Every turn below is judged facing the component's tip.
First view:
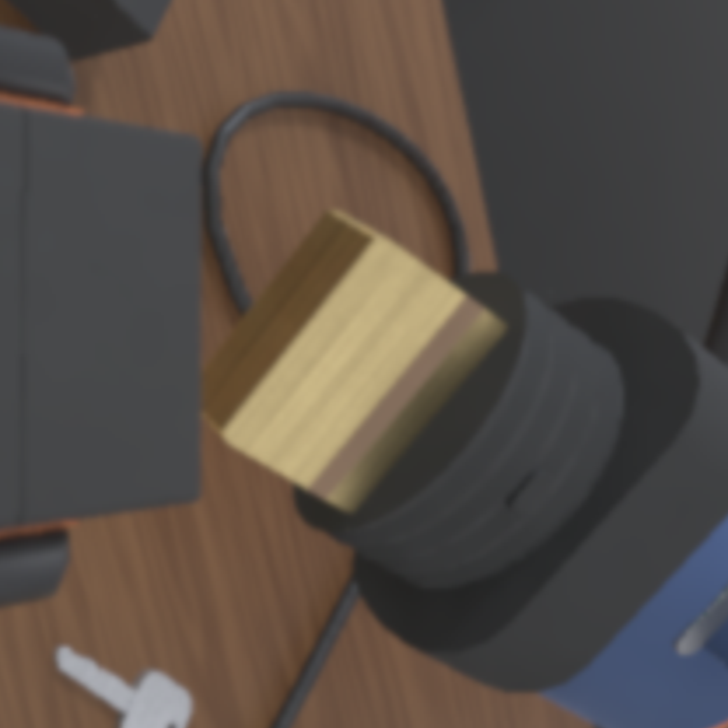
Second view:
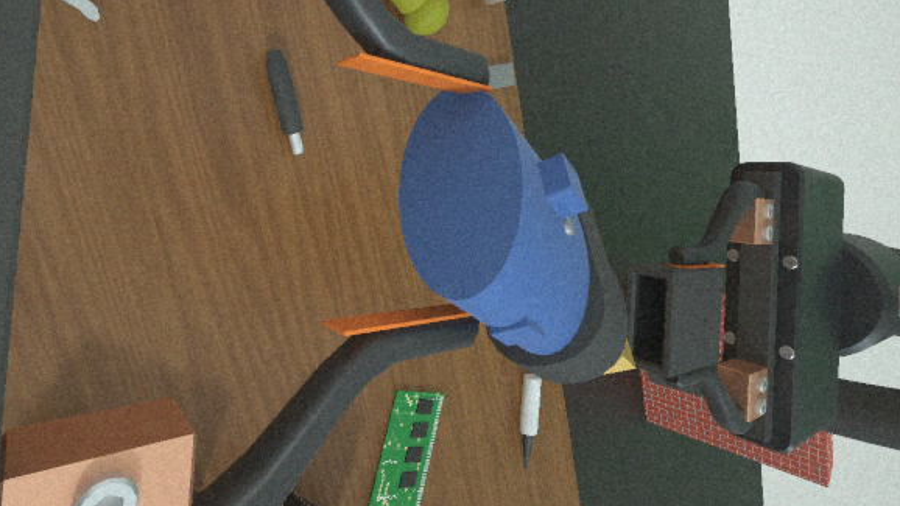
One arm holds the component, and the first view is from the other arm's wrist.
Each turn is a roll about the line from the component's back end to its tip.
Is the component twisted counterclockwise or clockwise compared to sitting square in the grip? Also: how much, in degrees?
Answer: clockwise, 26 deg
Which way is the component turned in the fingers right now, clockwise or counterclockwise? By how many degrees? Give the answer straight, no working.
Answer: clockwise, 26 deg
